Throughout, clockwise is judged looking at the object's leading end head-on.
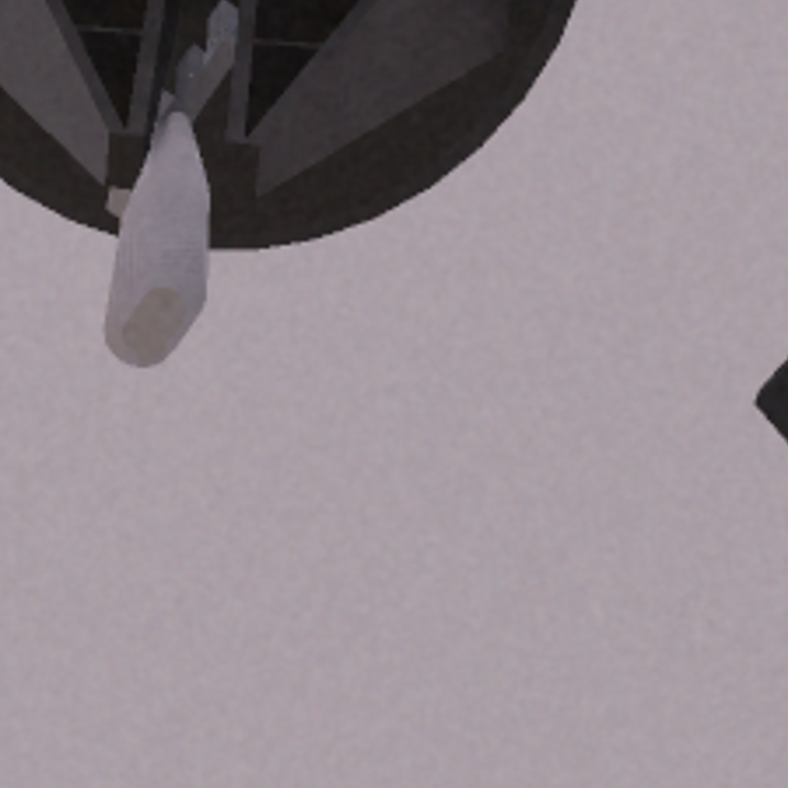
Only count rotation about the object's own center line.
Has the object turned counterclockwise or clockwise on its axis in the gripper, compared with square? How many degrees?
30° clockwise
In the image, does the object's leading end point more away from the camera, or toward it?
toward
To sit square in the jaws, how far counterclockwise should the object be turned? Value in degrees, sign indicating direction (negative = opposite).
30
